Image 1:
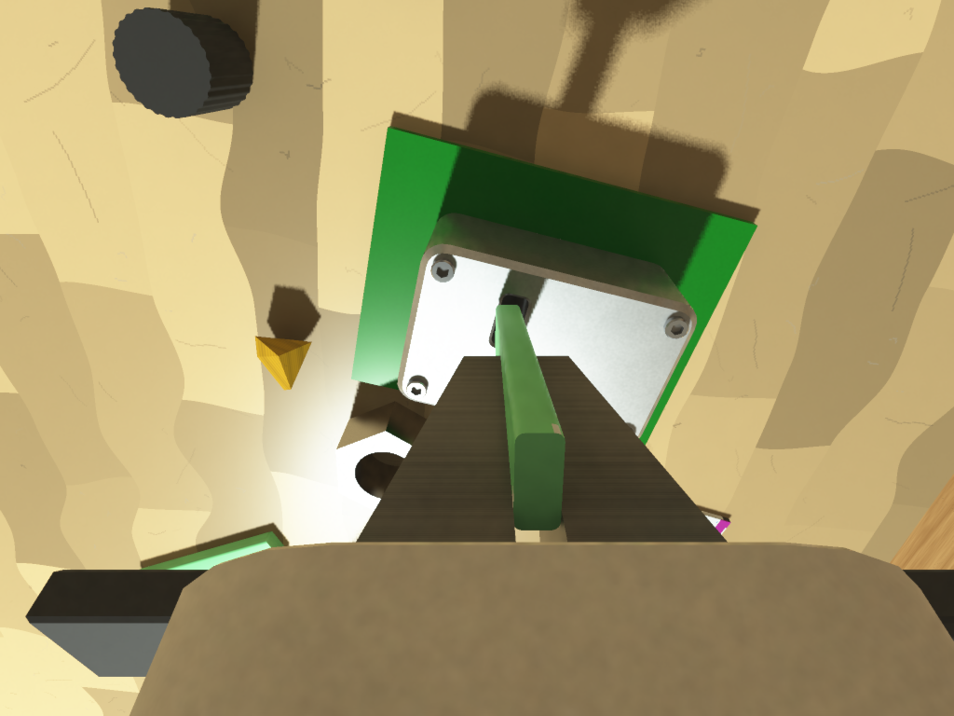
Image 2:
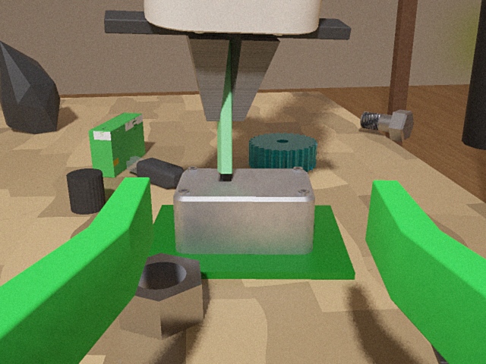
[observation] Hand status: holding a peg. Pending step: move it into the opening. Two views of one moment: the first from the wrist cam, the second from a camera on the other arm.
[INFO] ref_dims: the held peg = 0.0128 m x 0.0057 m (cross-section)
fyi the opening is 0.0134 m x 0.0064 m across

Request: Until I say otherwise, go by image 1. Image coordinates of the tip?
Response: (507, 331)
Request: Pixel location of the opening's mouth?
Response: (509, 323)
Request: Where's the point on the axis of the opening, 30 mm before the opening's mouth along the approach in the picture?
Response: (510, 391)
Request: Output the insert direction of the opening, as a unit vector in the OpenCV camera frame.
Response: [0.05, -0.49, 0.87]
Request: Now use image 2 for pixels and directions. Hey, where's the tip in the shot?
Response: (224, 172)
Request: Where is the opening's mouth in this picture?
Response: (225, 176)
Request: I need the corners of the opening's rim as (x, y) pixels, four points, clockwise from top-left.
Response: (220, 172), (232, 172), (231, 181), (218, 181)
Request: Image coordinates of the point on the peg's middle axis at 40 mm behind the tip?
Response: (224, 93)
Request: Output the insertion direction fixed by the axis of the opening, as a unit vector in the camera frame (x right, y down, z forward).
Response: [0.01, 0.94, 0.34]
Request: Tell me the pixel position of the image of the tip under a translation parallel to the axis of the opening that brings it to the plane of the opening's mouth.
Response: (224, 177)
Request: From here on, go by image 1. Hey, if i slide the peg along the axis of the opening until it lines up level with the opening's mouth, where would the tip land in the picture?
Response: (507, 325)
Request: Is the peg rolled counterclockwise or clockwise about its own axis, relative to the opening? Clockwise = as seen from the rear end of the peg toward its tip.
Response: counterclockwise
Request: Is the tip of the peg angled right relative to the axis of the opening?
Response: no
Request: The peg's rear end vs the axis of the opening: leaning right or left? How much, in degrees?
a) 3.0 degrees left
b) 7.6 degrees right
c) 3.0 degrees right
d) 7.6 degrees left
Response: c
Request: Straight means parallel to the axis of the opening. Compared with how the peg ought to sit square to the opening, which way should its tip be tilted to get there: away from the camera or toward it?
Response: Toward it
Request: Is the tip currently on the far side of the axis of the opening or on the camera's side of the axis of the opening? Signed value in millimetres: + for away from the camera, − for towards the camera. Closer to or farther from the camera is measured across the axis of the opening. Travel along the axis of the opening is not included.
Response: 0.7
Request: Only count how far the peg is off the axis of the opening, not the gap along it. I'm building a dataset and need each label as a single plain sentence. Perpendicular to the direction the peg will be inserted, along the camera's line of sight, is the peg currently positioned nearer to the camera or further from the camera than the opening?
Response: It is positioned further from the camera.
